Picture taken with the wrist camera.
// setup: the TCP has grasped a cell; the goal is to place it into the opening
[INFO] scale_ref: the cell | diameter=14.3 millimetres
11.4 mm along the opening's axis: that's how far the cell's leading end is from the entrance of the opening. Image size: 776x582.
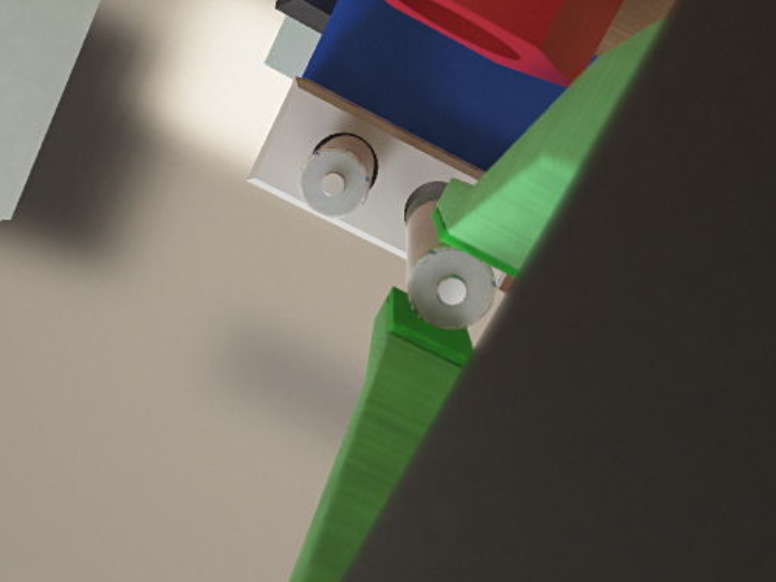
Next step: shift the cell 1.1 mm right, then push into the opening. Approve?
Yes. It's already straight, so go ahead.
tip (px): (436, 220)
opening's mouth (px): (437, 214)
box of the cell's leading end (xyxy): [405, 190, 466, 250]
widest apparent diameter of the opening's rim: 67 px
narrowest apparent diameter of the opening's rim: 65 px
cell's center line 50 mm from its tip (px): (451, 289)
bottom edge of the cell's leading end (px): (435, 250)
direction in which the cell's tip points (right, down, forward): [-0.02, -0.24, 0.97]
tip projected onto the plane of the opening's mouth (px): (433, 212)
